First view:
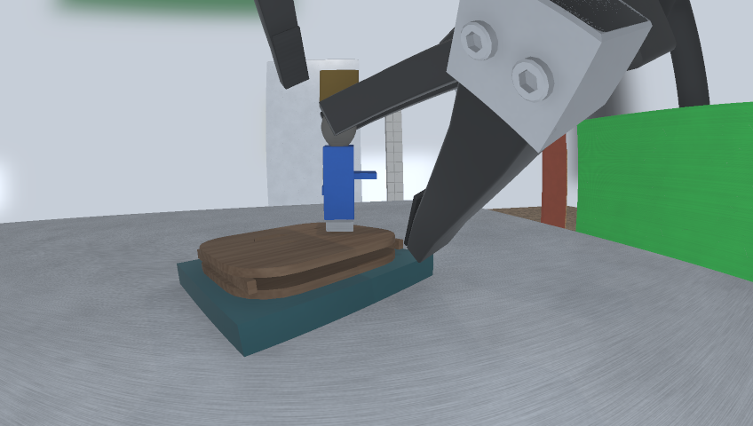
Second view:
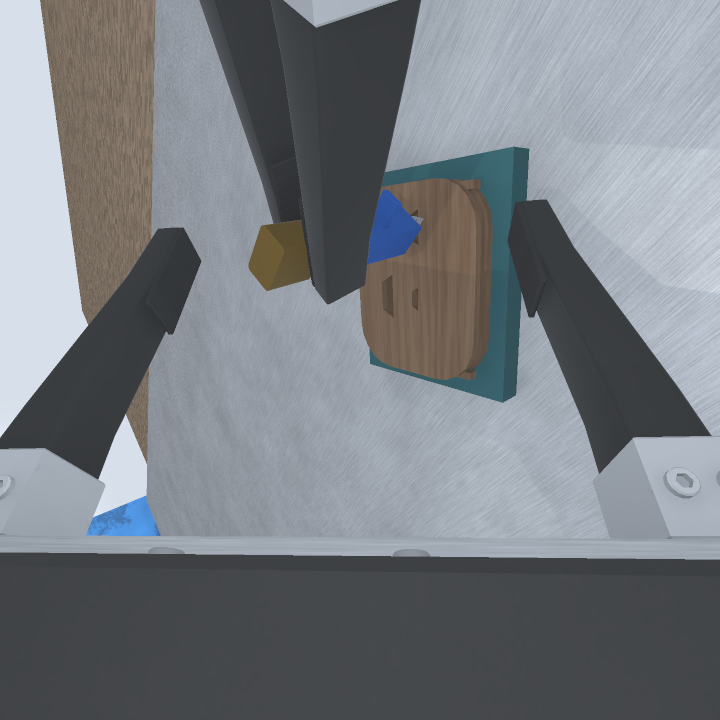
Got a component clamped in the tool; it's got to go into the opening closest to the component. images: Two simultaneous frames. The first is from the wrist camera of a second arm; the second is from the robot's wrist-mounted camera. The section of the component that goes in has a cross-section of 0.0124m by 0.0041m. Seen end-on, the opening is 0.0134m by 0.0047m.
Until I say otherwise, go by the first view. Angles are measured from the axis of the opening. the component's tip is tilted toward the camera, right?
no

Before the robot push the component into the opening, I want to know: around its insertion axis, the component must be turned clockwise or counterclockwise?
Counterclockwise
